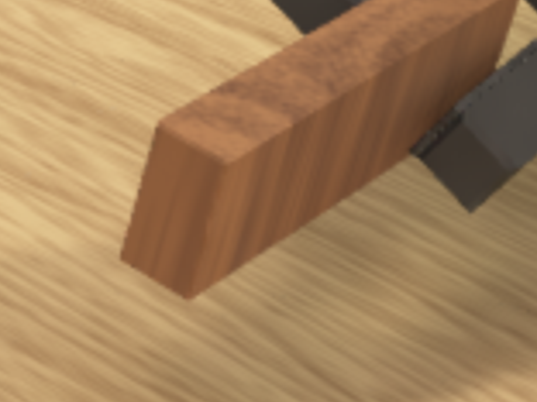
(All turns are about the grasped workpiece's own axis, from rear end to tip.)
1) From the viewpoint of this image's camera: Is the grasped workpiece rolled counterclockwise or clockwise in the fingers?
Counterclockwise

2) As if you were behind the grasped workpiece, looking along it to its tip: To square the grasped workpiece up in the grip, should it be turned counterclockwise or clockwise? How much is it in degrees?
23 deg counterclockwise
